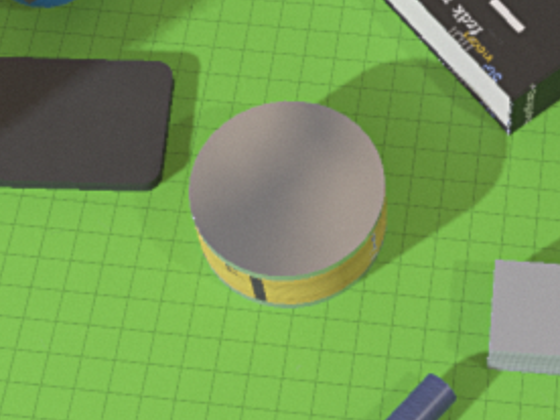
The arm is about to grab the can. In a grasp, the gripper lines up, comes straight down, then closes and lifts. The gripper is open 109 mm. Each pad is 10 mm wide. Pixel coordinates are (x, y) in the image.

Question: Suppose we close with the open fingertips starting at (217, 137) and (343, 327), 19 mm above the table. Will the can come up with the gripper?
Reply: Yes
